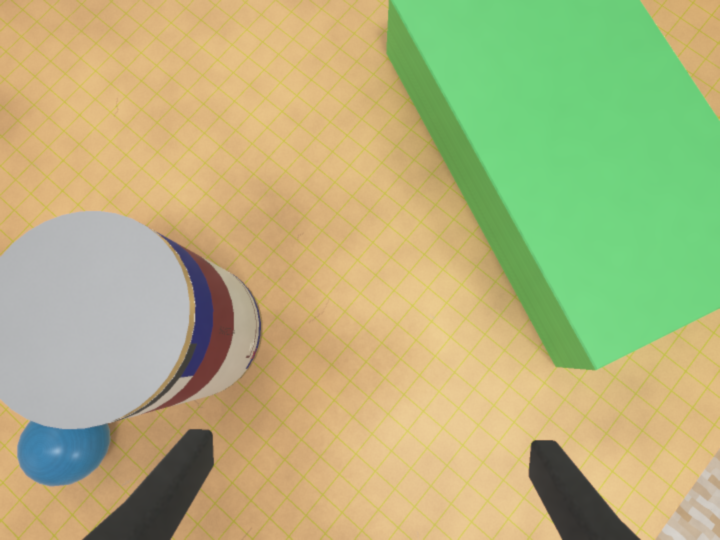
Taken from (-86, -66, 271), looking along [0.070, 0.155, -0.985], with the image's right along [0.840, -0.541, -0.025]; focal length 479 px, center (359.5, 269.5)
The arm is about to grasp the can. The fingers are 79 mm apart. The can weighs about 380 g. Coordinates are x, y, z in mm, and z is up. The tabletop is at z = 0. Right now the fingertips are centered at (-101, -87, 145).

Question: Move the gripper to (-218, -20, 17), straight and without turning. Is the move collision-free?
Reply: No

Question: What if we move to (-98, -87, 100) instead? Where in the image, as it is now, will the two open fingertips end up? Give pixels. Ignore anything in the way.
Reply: (261, 419) and (492, 426)

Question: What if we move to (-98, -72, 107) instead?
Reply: (234, 380) and (472, 387)

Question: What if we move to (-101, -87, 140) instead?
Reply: (219, 445) and (523, 455)

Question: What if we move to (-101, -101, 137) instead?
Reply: (248, 488) and (550, 499)

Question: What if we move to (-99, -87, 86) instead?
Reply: (268, 415) and (481, 422)

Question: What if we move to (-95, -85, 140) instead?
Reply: (232, 426) and (534, 435)

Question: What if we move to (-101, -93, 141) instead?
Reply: (227, 465) and (537, 475)
